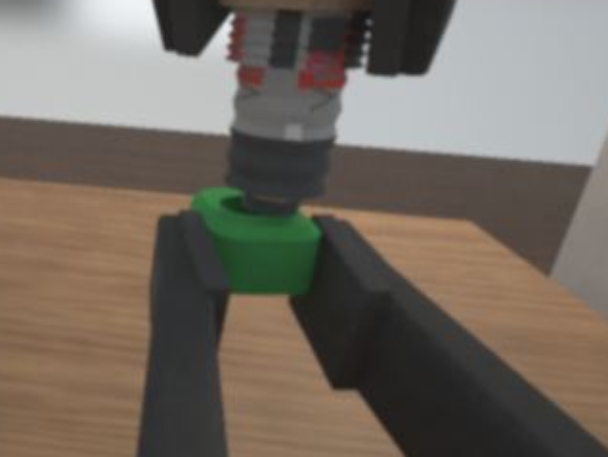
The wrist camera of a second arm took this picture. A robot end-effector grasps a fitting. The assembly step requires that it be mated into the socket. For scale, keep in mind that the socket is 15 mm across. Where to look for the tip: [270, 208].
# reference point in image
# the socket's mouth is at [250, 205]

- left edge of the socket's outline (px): [219, 201]
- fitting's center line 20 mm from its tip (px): [282, 125]
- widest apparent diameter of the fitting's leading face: 55 px
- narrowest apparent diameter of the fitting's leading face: 17 px
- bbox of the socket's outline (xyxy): [219, 195, 283, 216]
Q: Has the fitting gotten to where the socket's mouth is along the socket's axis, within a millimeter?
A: yes
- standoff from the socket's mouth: 0.2 mm
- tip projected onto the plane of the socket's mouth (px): [270, 209]
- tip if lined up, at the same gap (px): [251, 204]
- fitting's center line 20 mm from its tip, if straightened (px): [283, 125]
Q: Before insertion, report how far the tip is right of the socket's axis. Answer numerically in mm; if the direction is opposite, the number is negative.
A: 4.5
